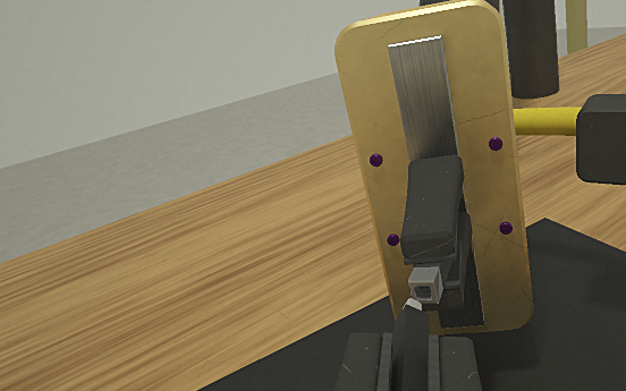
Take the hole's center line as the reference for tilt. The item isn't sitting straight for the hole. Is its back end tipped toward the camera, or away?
Toward
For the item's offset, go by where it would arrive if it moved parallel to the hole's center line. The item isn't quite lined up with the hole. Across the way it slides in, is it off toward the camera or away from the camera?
toward
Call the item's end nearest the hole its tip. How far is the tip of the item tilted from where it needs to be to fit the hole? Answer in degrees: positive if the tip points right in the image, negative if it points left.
-12°
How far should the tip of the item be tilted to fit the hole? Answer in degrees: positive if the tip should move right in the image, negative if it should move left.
+12°
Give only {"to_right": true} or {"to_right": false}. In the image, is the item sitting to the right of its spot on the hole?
{"to_right": false}
